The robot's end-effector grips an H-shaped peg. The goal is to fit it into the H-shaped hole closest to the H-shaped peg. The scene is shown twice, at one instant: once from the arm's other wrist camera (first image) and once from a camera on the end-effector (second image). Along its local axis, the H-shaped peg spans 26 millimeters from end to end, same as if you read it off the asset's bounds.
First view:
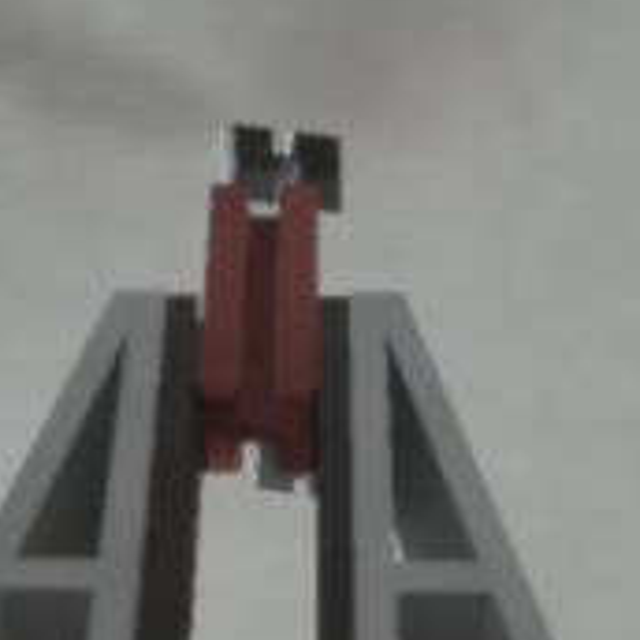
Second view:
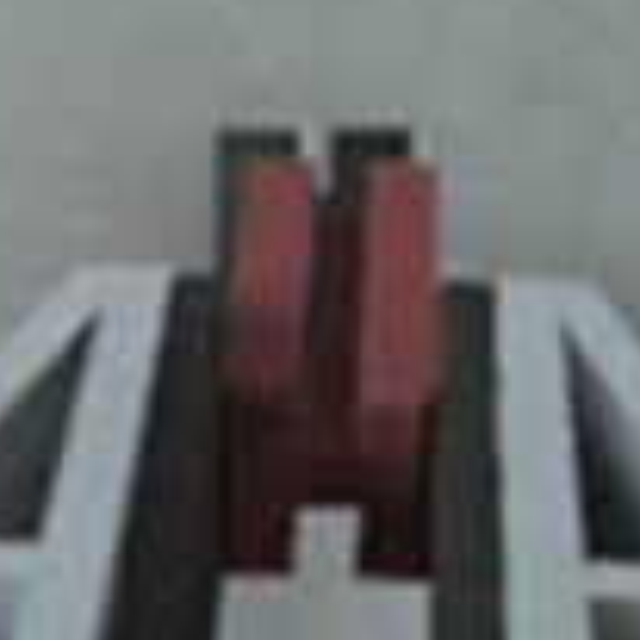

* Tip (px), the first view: (265, 223)
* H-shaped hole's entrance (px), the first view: (282, 169)
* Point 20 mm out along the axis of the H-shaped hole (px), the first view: (232, 371)
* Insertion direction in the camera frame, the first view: [0.18, -0.85, 0.50]
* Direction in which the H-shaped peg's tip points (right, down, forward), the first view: [0.00, -0.68, 0.73]
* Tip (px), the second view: (342, 243)
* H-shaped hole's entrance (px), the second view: (318, 232)
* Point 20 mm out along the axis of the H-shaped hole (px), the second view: (390, 274)
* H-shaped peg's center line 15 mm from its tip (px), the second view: (333, 378)
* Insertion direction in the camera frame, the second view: [-0.14, 0.04, 0.99]
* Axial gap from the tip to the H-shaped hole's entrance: 5.7 mm
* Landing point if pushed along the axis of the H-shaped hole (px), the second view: (323, 232)
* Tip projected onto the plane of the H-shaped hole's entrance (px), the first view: (279, 168)
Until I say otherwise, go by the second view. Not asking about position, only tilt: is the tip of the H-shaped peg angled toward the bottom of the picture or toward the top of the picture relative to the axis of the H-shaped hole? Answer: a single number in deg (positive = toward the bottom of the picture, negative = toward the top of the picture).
-16.5
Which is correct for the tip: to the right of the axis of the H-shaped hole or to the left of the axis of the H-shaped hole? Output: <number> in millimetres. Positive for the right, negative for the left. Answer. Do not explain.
0.2
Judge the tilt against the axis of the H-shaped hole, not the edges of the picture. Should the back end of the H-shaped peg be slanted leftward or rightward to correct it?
It should be slanted rightward.
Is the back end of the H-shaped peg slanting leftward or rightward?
It slants leftward.
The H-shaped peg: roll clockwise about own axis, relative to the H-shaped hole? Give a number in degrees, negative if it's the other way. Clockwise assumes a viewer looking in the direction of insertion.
0.0
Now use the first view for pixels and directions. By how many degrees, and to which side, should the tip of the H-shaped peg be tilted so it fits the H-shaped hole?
6.9° to the right
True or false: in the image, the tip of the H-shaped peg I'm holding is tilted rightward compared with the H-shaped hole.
False
